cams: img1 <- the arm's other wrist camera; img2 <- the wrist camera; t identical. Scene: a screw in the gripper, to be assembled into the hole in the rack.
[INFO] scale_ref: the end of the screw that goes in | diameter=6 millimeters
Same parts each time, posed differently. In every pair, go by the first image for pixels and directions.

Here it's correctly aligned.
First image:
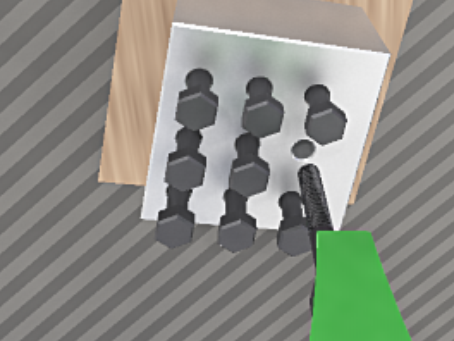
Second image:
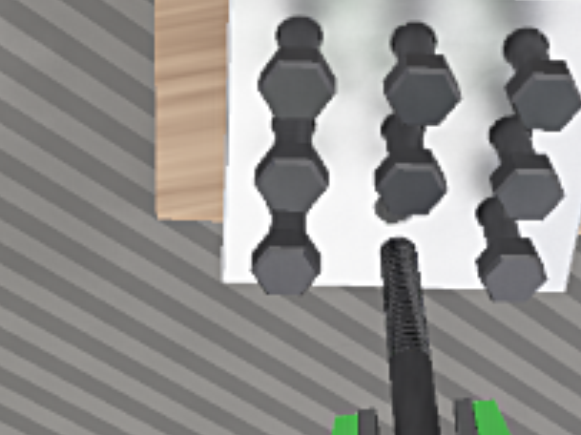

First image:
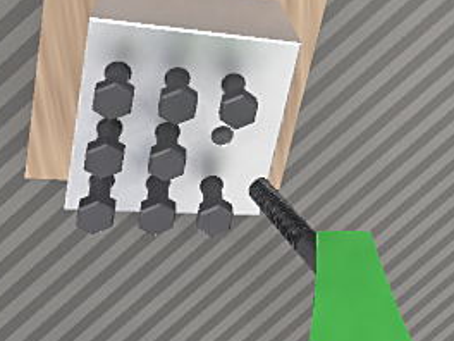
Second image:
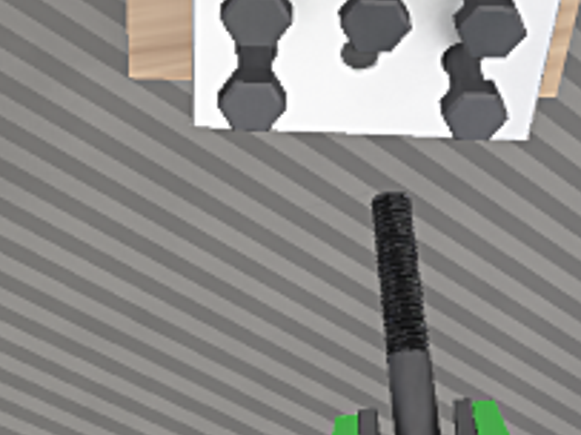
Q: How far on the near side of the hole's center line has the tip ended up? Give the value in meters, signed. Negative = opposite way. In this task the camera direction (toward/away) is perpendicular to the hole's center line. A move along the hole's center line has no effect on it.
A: 0.0014
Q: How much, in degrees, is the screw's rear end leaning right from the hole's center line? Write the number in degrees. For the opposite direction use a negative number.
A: 20.9
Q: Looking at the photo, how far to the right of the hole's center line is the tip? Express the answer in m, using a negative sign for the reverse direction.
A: 0.0070
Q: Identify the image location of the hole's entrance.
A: (222, 136)
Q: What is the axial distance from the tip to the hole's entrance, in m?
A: 0.0275 m

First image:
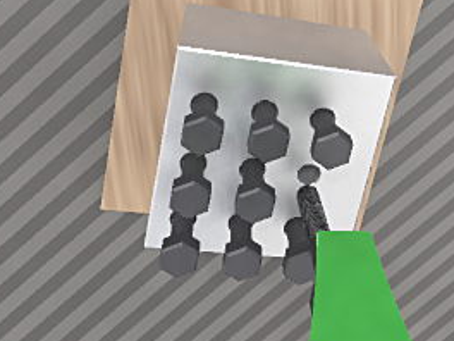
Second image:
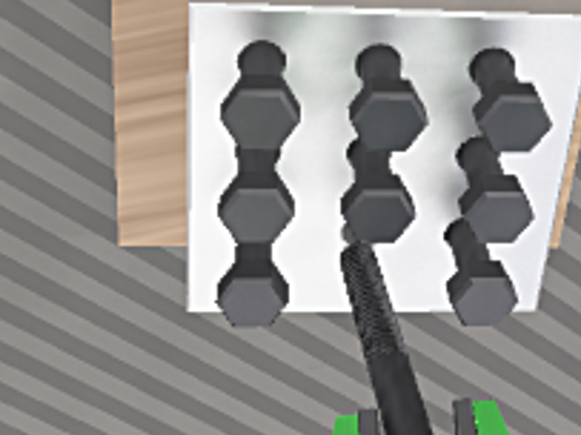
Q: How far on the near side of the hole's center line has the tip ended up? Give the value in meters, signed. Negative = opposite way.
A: -0.0008
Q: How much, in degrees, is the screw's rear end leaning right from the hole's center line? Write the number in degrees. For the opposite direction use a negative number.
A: 1.7
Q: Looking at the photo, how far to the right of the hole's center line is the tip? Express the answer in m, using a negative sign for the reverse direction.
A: -0.0016
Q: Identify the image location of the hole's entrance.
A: (309, 175)
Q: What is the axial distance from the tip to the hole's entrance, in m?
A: 0.0066 m
